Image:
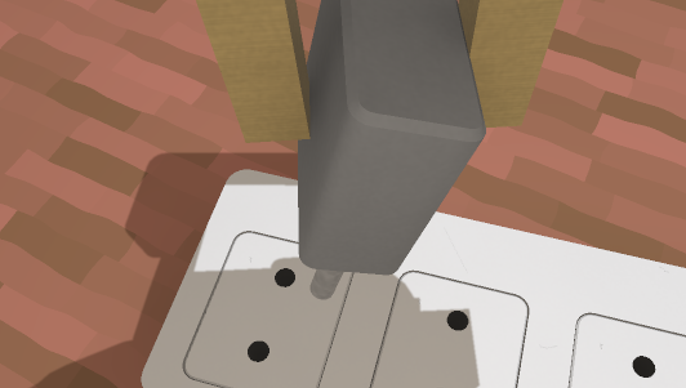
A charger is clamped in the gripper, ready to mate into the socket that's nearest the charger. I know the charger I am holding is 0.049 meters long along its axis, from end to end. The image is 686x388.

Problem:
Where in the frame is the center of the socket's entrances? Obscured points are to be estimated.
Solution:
(272, 313)

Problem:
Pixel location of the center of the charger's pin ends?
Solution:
(320, 245)

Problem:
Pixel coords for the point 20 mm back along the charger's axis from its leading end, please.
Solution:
(345, 178)

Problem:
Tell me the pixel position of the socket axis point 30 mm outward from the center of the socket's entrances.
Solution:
(246, 255)

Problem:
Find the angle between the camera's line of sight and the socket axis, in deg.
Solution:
23

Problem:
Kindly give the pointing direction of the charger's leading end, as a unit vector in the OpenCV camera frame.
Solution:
[-0.27, 0.47, 0.84]

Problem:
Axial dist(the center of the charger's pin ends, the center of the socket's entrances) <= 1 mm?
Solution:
no

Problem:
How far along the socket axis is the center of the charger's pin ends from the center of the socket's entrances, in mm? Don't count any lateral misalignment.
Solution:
28.6 mm

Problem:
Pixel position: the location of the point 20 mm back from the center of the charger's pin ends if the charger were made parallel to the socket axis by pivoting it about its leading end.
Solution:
(309, 185)

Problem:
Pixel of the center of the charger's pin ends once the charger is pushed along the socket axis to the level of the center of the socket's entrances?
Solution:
(329, 302)

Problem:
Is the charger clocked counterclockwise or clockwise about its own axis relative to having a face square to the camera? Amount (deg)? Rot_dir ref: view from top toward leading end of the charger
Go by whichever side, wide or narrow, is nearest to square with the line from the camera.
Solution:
19° counterclockwise

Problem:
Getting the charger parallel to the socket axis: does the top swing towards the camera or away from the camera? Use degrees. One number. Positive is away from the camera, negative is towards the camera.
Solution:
0

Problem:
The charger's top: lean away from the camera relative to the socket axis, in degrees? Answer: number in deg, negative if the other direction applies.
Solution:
0

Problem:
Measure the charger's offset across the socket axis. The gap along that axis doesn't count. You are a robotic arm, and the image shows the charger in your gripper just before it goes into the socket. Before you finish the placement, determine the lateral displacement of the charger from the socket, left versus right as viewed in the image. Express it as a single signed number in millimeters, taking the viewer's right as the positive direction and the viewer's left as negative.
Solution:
+13.6 mm

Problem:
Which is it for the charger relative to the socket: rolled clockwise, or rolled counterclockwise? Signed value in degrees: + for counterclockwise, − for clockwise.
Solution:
18

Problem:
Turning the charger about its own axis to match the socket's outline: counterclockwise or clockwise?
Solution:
clockwise

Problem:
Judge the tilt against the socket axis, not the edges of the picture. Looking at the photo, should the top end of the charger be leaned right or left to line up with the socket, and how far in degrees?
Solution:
Left, 17°

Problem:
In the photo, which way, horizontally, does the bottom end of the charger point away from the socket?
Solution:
Left
